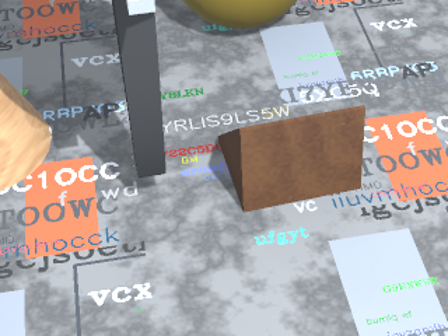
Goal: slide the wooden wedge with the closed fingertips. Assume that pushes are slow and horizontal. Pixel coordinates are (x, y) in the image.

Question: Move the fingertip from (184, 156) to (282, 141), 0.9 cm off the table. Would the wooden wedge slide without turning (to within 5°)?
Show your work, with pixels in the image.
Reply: In the image, it goes mostly right.
The center of mass is at (292, 147). Projected to the push's height, it's at (292, 158).
The push's line passes above the center of mass.
Pushing right, above the center of mass, turns it clockwise.
Answer: No
